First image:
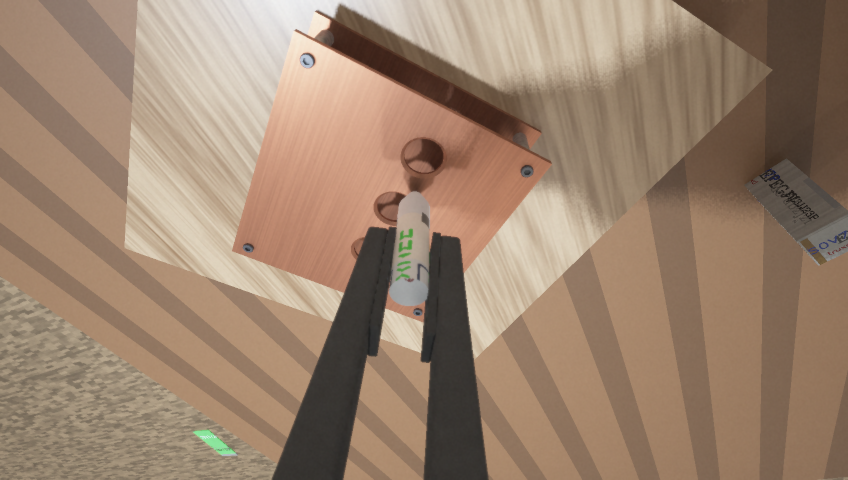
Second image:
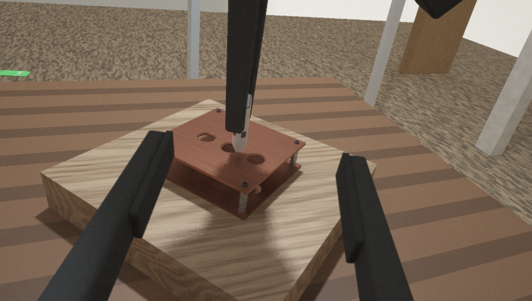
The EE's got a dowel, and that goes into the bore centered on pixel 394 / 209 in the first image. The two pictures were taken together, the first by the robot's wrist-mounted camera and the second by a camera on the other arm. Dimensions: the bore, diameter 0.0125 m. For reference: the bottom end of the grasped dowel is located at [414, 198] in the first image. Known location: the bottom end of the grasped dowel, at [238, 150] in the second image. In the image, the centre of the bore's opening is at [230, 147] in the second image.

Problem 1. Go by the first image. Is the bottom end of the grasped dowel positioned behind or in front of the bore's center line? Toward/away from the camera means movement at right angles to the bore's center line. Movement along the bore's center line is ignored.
In front
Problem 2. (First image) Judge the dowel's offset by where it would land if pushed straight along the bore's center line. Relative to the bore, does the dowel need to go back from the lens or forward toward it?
Back from the lens, 8.1 mm.
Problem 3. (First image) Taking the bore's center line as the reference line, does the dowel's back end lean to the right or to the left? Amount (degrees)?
Right, 2.2 degrees
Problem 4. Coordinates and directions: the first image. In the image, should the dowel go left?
Yes
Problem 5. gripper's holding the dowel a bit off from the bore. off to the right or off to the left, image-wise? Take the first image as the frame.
to the right
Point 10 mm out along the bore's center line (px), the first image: [391, 227]
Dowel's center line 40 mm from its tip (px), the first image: [409, 284]
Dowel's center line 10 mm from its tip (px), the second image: [239, 138]
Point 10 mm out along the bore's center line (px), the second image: [231, 135]
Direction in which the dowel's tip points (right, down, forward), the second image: [-0.13, 0.82, 0.55]
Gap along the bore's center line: 0.0030 m
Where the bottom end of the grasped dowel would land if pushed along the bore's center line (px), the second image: [238, 153]
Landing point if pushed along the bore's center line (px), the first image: [415, 193]
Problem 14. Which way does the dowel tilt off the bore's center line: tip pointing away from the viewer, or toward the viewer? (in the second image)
Away
